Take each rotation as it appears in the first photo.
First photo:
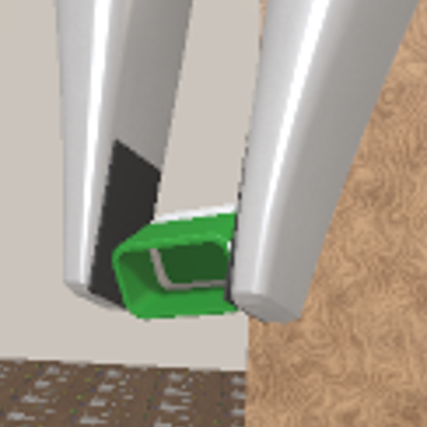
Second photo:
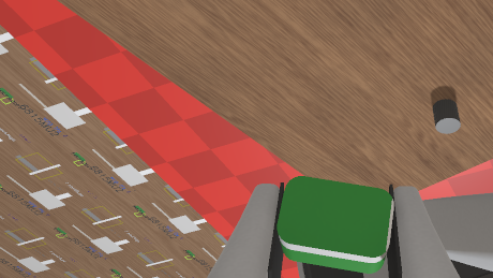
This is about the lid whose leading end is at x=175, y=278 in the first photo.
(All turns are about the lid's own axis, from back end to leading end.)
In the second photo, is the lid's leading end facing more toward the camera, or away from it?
away
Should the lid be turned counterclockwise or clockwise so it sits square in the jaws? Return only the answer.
clockwise
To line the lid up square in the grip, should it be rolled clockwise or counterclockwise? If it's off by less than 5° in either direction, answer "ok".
clockwise
